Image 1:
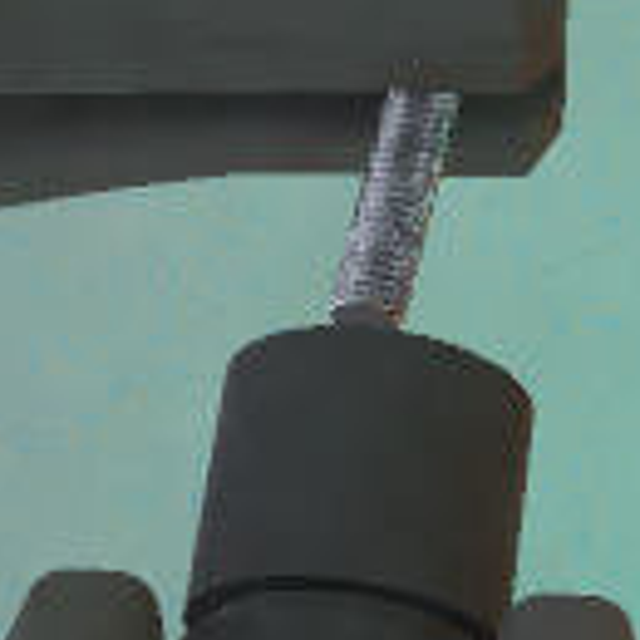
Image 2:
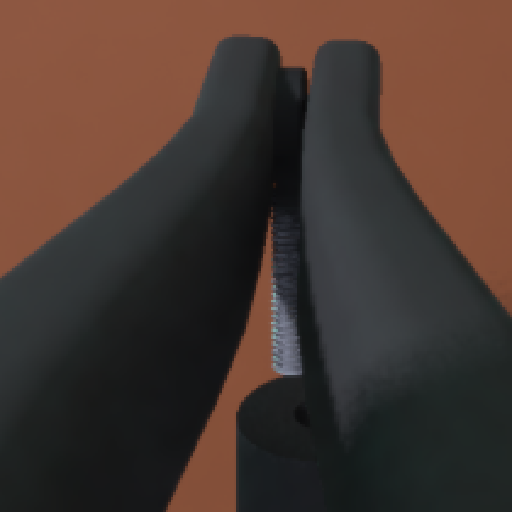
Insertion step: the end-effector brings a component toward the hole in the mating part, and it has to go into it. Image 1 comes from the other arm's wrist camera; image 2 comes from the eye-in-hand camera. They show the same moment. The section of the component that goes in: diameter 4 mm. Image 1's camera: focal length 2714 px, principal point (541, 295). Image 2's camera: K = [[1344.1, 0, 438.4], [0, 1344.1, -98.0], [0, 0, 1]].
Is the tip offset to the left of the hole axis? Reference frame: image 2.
Yes
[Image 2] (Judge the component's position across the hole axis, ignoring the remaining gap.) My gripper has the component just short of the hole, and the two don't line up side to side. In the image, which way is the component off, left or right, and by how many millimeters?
Left, 2.6 mm
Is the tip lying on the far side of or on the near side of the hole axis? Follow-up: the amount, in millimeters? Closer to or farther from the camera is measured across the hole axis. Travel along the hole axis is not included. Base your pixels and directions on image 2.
Near side, 1.6 mm
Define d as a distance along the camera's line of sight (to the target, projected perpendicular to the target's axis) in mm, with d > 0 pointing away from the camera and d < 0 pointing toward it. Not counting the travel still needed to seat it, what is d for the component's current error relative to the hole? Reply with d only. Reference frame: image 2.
-1.6
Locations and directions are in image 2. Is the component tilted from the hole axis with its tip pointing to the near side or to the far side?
Near side
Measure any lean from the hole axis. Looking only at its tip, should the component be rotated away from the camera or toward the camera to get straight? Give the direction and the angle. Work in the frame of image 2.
Away from the camera, 5°
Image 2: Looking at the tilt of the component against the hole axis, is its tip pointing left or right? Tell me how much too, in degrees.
Right, 1°
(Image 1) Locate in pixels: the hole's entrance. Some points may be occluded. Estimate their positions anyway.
(379, 398)
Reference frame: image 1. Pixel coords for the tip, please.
(365, 321)
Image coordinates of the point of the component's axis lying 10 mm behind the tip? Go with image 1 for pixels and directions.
(407, 158)
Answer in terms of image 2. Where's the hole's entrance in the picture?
(321, 413)
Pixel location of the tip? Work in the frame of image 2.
(294, 366)
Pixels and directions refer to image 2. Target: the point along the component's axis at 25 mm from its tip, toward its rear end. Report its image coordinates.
(291, 90)
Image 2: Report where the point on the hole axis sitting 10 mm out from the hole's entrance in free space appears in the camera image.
(323, 310)
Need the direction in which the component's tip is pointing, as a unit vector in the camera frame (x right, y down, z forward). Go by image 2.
[0.00, 1.00, 0.08]
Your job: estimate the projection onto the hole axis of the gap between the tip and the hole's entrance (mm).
5.5 mm
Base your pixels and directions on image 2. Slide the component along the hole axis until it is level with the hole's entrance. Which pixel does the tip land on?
(293, 423)
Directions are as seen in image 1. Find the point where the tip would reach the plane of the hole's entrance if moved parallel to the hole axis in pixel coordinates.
(350, 417)
